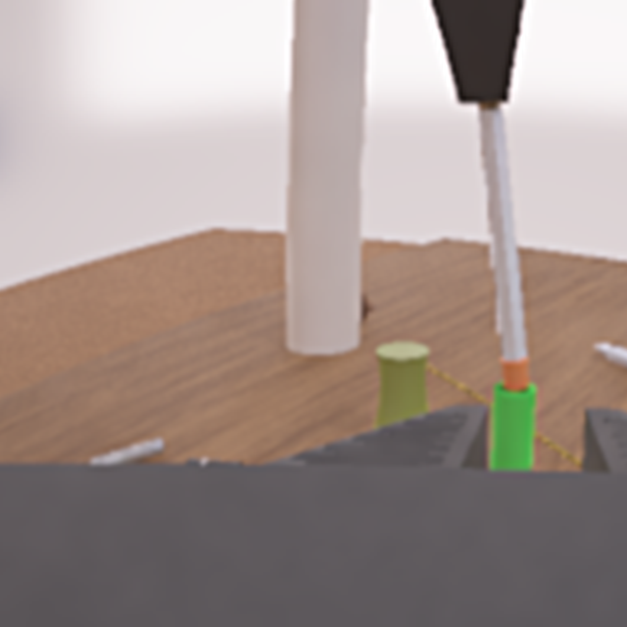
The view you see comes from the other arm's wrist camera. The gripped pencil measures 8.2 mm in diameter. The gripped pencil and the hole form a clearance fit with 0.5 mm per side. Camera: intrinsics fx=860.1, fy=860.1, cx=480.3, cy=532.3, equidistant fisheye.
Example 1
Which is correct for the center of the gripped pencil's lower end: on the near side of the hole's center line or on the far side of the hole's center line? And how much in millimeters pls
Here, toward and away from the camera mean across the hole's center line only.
Can't tell exactly from this view: probably between 6.0 mm to the near side and 7.0 mm to the far side. A closer look or another angle would help.
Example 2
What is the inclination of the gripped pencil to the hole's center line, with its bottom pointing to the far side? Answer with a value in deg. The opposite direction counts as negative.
3
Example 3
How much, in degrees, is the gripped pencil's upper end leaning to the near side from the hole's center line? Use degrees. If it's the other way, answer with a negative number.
3
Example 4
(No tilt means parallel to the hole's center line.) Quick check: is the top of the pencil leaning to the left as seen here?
Yes.
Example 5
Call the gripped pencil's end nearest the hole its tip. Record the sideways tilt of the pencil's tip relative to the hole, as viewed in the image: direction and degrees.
Right, 7°
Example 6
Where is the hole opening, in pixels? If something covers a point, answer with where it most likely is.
(514, 388)
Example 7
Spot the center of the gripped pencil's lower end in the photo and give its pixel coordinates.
(516, 387)
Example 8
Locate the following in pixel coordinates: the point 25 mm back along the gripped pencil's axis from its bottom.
(509, 312)
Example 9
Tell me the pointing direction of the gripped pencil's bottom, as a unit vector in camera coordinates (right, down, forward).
[0.10, 0.85, 0.52]
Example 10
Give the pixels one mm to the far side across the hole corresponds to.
1.1
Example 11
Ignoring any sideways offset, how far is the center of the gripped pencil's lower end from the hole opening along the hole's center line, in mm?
0.8 mm
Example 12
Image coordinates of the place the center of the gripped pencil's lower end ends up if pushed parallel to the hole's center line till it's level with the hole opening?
(516, 389)
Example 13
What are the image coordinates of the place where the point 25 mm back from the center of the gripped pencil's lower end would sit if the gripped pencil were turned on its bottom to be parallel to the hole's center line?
(519, 311)
